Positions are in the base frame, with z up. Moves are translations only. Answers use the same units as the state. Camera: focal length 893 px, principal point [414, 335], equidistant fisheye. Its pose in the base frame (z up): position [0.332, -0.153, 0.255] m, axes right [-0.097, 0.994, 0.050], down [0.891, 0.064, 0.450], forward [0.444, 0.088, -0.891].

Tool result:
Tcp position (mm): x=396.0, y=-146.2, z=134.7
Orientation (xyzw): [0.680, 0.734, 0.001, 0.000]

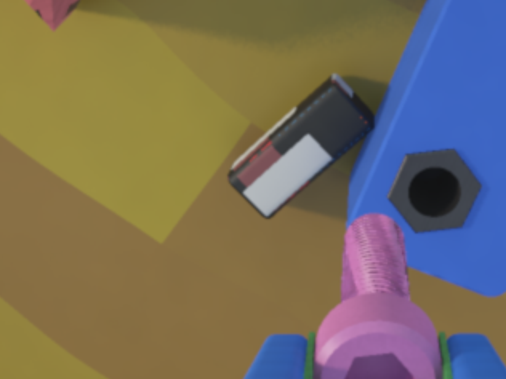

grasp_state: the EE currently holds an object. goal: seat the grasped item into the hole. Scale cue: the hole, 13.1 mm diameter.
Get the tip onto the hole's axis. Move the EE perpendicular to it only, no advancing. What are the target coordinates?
x=398.4, y=-130.8, z=134.7

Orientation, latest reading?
[0.680, 0.734, 0.001, 0.000]
